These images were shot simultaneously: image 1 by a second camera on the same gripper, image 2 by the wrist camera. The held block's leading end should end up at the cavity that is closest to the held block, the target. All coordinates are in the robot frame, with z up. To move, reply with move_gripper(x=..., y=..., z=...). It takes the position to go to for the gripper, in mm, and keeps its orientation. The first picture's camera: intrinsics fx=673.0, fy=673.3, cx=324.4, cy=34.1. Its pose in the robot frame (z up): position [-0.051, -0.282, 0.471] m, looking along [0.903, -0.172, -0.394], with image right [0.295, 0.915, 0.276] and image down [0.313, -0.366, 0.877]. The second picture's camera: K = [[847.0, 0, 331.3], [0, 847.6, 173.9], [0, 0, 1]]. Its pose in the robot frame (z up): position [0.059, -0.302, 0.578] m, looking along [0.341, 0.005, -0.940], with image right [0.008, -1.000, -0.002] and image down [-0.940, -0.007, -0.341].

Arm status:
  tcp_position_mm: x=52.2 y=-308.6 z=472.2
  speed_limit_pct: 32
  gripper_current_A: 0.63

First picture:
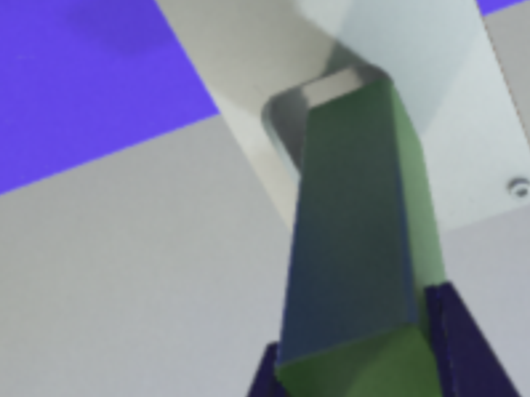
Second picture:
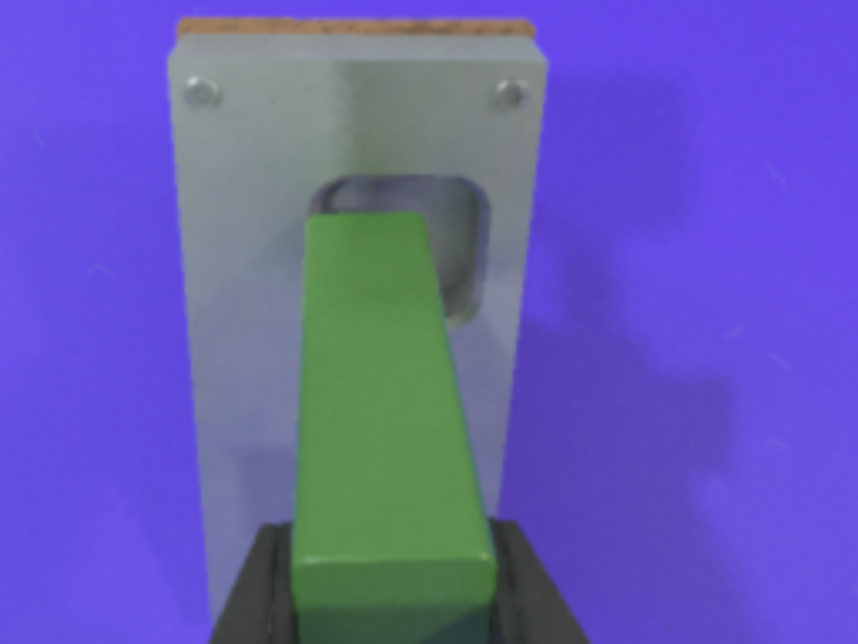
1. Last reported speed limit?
32%
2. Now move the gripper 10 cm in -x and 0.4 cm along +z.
move_gripper(x=-47.8, y=-308.6, z=476.2)
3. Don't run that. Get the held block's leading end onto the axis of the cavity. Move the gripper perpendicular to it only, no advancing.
move_gripper(x=52.4, y=-314.4, z=472.4)
